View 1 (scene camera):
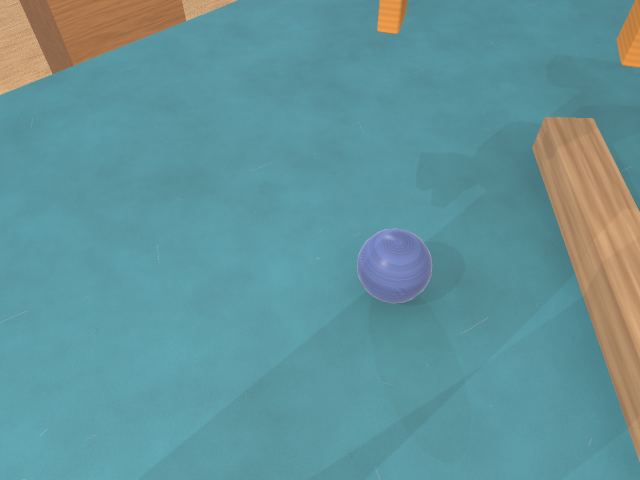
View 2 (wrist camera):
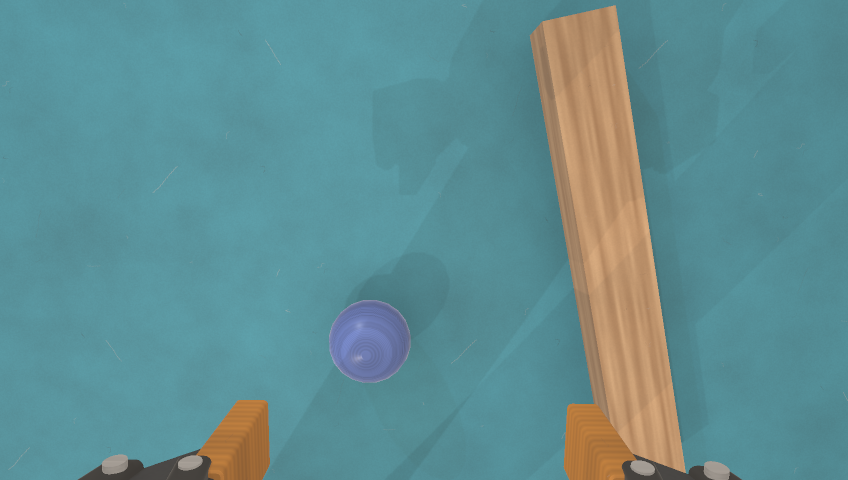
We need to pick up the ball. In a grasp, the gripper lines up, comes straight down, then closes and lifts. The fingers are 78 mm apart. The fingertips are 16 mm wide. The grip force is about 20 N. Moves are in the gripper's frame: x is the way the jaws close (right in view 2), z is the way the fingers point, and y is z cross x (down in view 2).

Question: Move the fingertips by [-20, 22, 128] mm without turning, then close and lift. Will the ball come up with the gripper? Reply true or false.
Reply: true

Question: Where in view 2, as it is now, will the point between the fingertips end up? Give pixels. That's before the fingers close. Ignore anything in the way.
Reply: [380, 345]
